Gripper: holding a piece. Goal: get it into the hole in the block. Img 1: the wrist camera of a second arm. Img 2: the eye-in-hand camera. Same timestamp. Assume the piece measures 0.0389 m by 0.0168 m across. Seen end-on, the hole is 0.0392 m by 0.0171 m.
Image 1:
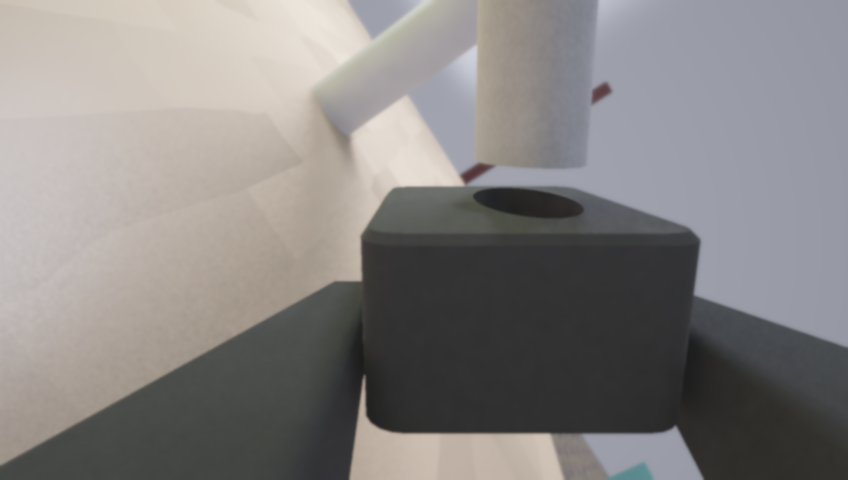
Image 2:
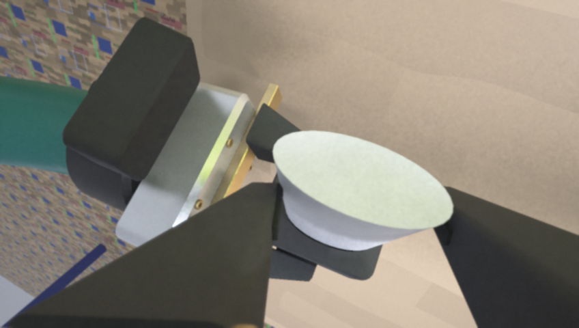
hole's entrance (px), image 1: (522, 199)
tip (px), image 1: (524, 161)
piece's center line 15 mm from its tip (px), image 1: (528, 68)
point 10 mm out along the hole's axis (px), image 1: (525, 140)
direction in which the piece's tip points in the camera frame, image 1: [0.00, 0.98, 0.22]
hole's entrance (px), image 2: (328, 225)
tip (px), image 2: (330, 223)
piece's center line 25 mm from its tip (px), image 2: (336, 213)
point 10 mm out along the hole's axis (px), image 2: (331, 222)
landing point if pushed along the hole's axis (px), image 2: (328, 225)
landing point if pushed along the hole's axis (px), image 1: (523, 199)
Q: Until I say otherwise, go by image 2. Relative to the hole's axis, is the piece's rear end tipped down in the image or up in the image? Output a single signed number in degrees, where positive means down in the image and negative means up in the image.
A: 0
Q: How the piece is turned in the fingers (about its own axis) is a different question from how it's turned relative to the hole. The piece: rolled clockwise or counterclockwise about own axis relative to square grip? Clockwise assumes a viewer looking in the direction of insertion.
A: clockwise
